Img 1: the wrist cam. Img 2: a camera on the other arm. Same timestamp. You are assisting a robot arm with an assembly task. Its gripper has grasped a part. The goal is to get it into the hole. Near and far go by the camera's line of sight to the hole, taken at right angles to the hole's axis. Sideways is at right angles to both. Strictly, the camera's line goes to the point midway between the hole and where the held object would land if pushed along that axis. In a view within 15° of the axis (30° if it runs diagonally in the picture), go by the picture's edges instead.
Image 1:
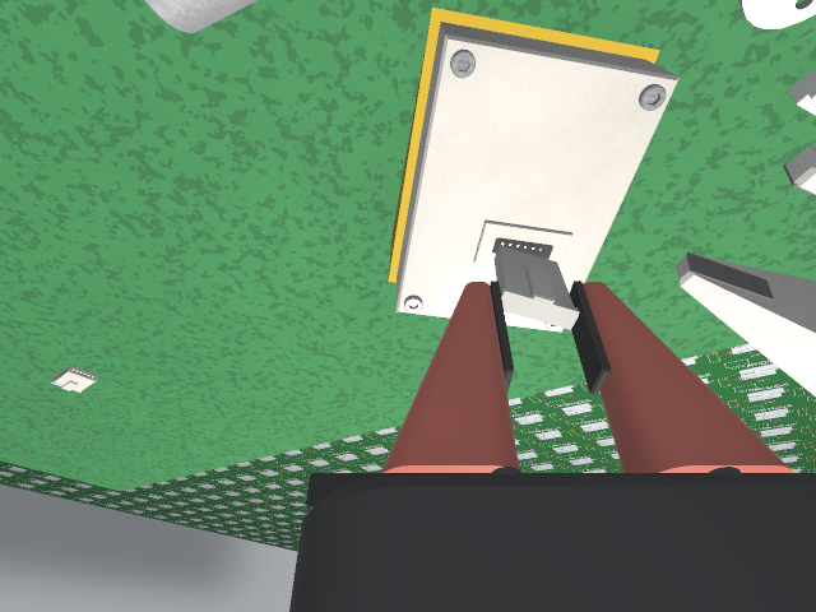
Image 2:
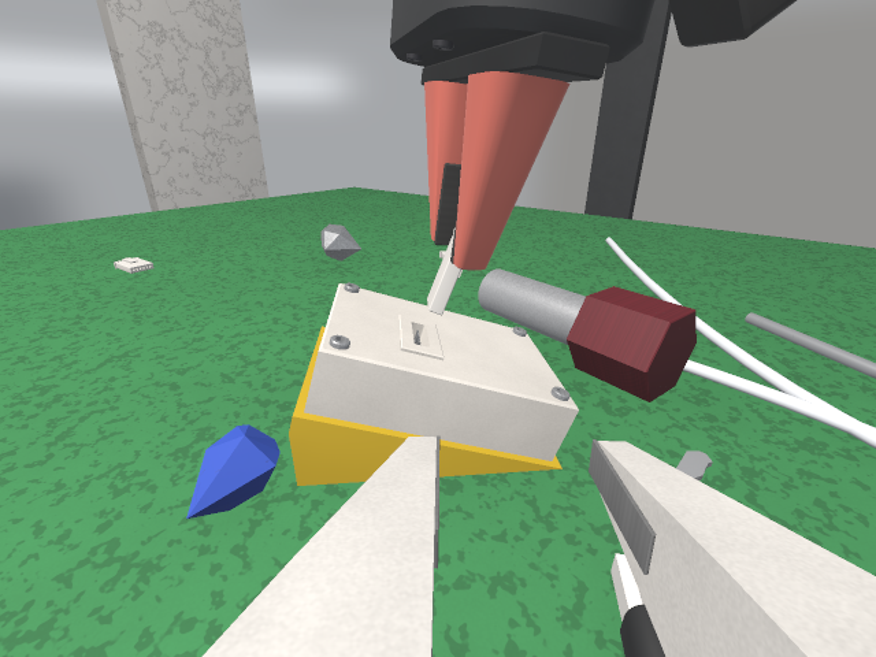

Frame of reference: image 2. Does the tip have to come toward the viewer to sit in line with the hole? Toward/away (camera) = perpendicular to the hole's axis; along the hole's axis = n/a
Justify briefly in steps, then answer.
Image 2: tip at (434, 307), hole at (420, 334)
Image 1: tip at (525, 260), hole at (522, 249)
Let g be the gap along the axis, d the offset away from image 2's camera, and s the offset to the right in image 2
s ≈ 1.6 mm
In image 2 it looks 10.6 mm out along the axis: 0.92 g + 0.39 d = 10.6
In image 1 it looks 3.5 mm out along the axis: 0.54 g - 0.6 d - 0.59 s = 3.5
Solving: g = 10.6 mm, d = 2.1 mm
Answer: Yes
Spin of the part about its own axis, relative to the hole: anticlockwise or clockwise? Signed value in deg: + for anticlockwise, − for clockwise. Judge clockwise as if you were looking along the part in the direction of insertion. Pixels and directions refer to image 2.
-6
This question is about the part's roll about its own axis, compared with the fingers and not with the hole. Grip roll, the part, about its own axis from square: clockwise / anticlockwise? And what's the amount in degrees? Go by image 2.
Clockwise, 15 degrees
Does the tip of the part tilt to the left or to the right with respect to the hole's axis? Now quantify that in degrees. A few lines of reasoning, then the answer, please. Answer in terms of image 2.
Tip at (434, 307)
10 mm back along its center line: (444, 280)
If it were straight, that would be at (442, 281)
The difference has a component of 1.9 px to the right
At about 2.89 px/mm, that's 1.9 / 2.89 = 0.7 mm
Its back end leans asin(0.7 / 10) = 4° that way, so its tip points to the left
Answer: Left, 4 degrees
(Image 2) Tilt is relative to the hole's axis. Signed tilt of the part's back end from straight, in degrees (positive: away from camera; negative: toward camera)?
+7°
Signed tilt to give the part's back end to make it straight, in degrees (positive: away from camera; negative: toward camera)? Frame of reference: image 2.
-7°
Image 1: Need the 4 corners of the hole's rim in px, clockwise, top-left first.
(496, 237), (554, 245), (548, 260), (491, 252)
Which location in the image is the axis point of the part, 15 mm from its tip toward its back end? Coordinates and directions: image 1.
(531, 285)
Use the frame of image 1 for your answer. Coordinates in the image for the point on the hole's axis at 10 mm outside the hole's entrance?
(528, 266)
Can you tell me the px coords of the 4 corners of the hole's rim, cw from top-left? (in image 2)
(411, 321), (425, 325), (430, 347), (414, 343)
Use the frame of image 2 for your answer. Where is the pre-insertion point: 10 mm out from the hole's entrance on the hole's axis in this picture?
(428, 309)
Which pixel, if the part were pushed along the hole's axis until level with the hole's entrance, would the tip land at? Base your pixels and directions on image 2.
(425, 333)
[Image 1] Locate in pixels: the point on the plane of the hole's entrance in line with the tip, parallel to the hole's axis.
(519, 243)
